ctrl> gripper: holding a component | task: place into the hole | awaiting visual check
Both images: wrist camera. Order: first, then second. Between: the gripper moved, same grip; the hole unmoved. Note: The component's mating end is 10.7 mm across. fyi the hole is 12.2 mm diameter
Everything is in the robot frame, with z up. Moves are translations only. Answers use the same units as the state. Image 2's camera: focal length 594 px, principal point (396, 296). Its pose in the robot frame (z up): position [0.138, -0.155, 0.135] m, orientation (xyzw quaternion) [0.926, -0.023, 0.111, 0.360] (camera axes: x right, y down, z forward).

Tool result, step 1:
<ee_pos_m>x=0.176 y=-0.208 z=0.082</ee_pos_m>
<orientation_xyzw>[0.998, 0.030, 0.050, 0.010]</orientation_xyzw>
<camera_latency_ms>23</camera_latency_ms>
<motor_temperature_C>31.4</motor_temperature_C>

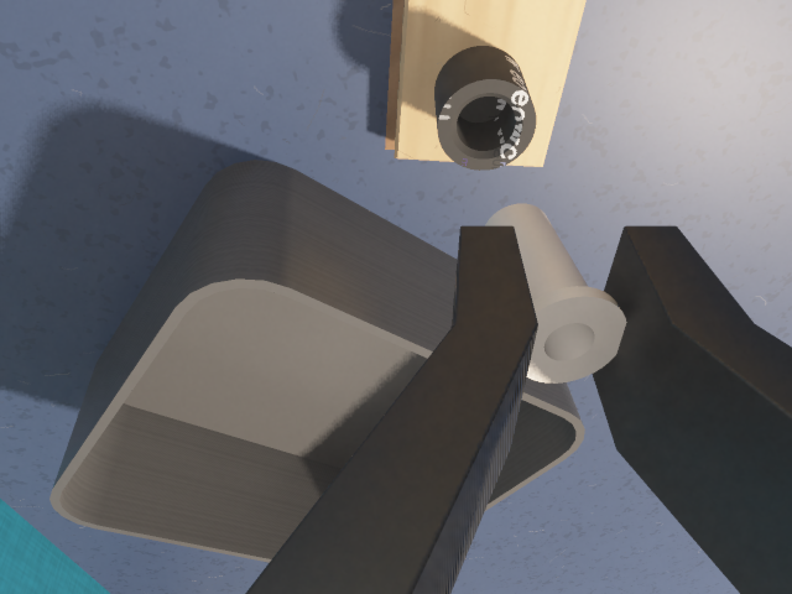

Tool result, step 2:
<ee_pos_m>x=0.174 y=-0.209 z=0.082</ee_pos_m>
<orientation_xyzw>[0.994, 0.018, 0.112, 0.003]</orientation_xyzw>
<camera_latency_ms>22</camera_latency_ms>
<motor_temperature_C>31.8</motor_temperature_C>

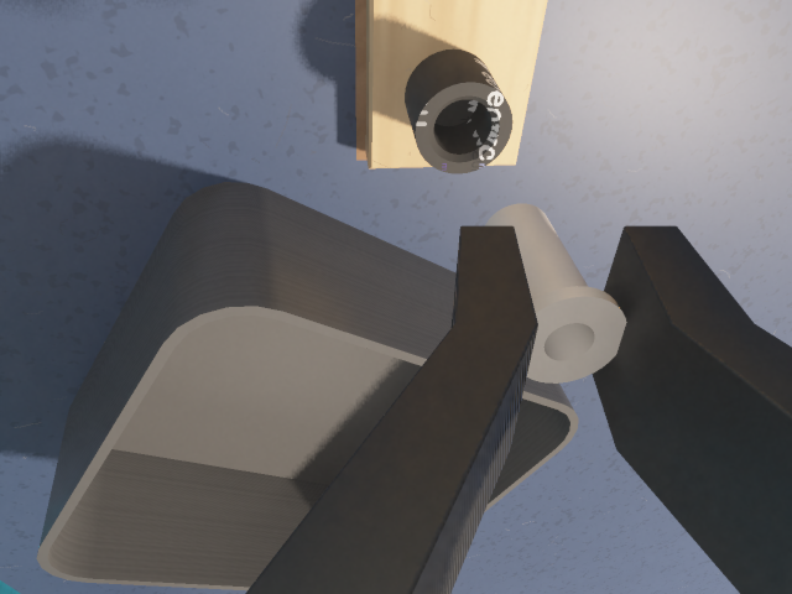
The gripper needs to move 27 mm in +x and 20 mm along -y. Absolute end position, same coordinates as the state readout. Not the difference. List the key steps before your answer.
Now at x=0.174 y=-0.209 z=0.082
Move by x=0.027 y=-0.020 z=0.000
x: 0.174 + 0.027 = 0.201
y: -0.209 - 0.020 = -0.229
z: 0.082 + 0.000 = 0.082
So: x=0.201 y=-0.229 z=0.082

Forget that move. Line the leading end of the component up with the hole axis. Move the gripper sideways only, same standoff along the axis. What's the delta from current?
x=0.000 y=-0.001 z=0.000

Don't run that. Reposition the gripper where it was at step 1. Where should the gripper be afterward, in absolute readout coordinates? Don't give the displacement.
x=0.176 y=-0.208 z=0.082
